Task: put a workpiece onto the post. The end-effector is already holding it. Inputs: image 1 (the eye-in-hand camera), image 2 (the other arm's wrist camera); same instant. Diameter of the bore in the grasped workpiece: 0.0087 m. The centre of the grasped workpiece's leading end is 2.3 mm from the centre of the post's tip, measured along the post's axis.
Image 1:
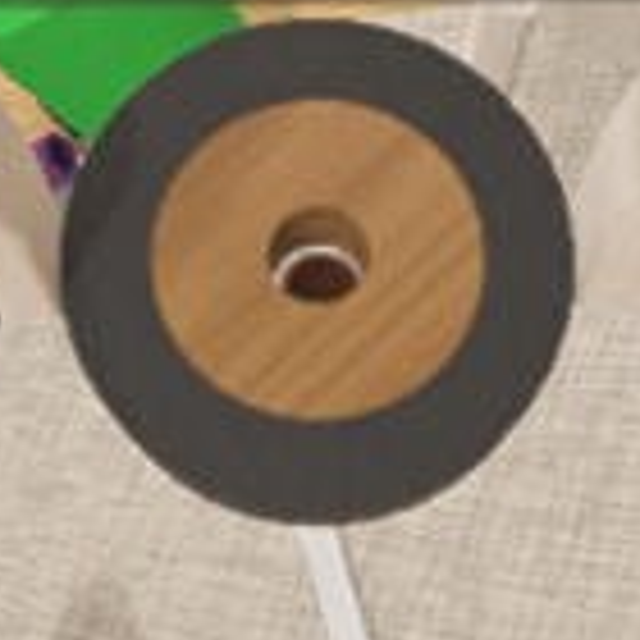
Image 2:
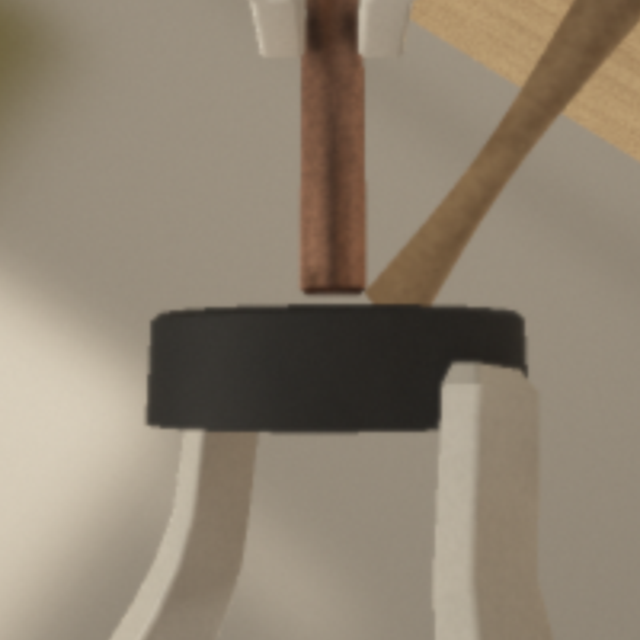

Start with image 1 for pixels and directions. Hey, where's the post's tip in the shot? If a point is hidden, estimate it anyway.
(319,289)
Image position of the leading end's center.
(319,291)
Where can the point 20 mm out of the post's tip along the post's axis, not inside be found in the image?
(318,225)
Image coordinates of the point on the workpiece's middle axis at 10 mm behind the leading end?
(318,260)
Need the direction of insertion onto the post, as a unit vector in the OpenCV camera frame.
[-0.03, 0.23, 0.97]
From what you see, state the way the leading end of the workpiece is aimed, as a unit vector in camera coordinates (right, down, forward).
[-0.03, 0.24, 0.97]
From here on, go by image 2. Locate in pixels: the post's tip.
(333,294)
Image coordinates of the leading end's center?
(338,315)
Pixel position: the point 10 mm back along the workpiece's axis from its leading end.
(338,404)
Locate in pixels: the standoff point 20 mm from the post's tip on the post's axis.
(334,477)
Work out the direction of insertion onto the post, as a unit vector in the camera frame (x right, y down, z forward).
[-0.01, -0.96, 0.29]
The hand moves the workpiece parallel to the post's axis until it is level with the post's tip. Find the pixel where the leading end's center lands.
(338,295)
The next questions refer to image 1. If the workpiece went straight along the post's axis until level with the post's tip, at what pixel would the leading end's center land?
(319,297)
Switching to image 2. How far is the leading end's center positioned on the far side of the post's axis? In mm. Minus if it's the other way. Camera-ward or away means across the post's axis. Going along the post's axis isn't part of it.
0.5
